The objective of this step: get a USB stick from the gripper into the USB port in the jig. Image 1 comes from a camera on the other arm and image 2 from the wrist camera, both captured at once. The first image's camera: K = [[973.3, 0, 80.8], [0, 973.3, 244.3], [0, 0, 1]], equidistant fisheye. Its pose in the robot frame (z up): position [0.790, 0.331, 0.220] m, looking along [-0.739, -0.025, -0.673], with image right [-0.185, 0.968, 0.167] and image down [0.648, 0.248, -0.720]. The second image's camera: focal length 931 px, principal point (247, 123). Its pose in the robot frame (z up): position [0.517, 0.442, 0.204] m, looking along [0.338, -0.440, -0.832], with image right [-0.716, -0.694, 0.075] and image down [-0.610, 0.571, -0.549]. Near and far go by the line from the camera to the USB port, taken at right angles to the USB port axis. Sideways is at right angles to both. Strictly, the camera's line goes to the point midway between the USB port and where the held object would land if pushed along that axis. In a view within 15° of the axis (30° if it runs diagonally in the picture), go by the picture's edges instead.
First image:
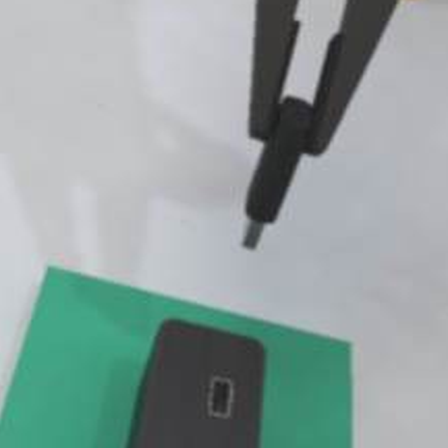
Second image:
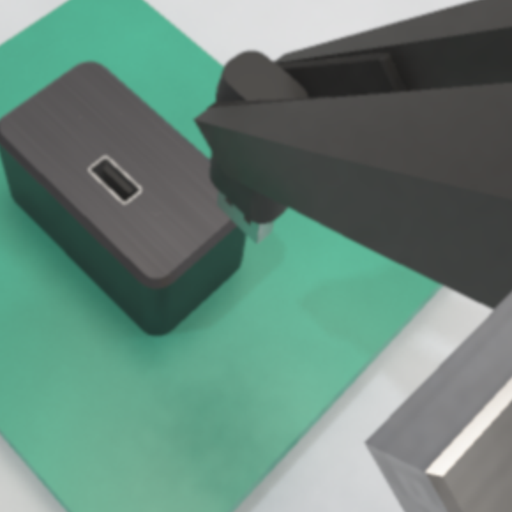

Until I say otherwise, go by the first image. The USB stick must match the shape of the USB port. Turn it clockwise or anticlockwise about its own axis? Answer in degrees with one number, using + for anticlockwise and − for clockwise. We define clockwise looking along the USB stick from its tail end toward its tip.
2.7
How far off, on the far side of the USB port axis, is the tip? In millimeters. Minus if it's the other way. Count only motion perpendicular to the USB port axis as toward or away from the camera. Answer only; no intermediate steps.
36.6
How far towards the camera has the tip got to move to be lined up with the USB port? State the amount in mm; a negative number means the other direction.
36.6
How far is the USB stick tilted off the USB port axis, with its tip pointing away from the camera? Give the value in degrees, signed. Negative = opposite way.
0.0
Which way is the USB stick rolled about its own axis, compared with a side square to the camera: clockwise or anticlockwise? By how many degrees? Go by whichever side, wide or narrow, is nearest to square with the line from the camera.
7.7 degrees anticlockwise
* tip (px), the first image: (249, 236)
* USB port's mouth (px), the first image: (220, 397)
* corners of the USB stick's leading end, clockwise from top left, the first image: (244, 221), (259, 225), (255, 251), (240, 247)
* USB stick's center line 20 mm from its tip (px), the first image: (269, 184)
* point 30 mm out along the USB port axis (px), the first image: (251, 328)
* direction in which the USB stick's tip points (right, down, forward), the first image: [-0.17, 0.72, 0.67]
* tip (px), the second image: (244, 218)
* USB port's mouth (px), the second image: (115, 179)
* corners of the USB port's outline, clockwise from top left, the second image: (89, 169), (105, 156), (141, 190), (124, 203)
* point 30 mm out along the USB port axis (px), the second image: (109, 109)
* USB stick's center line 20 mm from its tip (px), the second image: (252, 167)
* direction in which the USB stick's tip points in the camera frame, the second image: [-0.08, 0.55, 0.83]
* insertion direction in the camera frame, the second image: [-0.08, 0.55, 0.83]
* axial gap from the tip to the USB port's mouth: 29.5 mm
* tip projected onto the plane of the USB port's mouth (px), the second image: (234, 278)
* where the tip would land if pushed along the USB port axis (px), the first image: (223, 304)
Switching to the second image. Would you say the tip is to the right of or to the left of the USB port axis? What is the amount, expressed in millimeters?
28.3 mm right
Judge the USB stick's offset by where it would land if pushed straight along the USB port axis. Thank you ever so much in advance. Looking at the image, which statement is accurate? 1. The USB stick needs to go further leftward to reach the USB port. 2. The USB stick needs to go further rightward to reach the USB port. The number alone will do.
1
